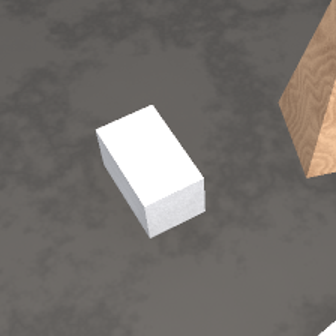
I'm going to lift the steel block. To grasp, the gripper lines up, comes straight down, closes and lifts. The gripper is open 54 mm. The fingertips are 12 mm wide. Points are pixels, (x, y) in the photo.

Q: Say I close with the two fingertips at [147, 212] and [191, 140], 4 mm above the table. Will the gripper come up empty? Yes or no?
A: Yes
